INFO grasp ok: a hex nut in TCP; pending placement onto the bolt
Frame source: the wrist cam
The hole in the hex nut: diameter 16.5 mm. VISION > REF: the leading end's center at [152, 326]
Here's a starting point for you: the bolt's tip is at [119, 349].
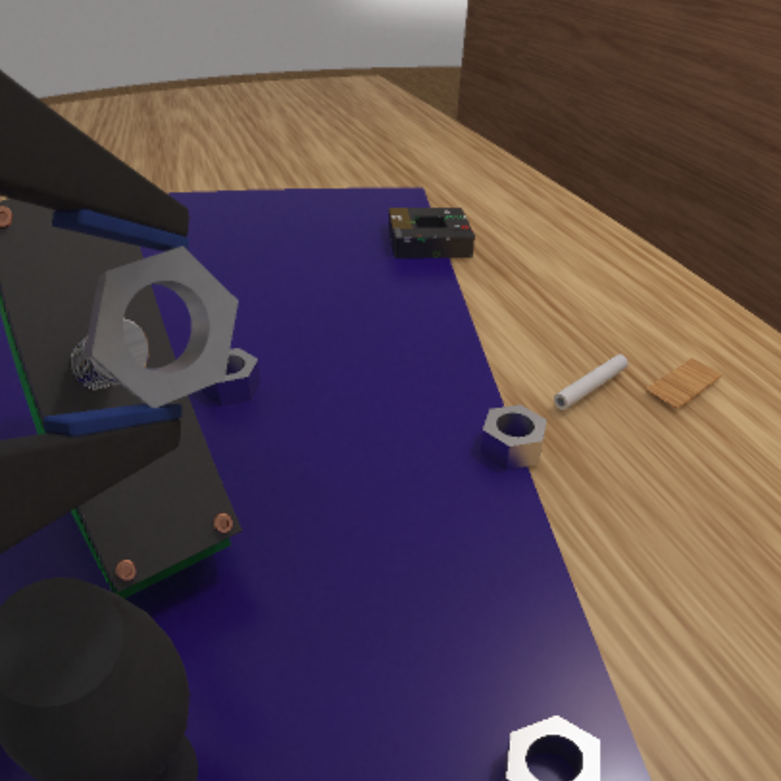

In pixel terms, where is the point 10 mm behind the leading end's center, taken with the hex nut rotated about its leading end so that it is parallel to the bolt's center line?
[163, 320]
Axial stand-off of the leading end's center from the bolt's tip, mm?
Can't tell exactly from nearly end-on: about 17 to 36 mm. A look from the side would settle it.
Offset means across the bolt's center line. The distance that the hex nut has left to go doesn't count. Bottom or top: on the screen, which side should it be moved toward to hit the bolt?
bottom
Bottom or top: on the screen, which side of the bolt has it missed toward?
top
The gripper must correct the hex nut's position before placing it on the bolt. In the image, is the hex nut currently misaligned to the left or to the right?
To the right
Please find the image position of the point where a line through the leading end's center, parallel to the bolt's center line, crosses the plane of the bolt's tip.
[125, 341]
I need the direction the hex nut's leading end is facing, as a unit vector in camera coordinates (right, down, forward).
[-0.66, -0.01, 0.75]
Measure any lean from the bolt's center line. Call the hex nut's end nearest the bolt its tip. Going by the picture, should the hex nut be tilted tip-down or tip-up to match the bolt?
tip-down
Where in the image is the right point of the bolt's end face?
[147, 352]
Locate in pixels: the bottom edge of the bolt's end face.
[117, 380]
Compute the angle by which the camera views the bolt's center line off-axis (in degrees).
10°
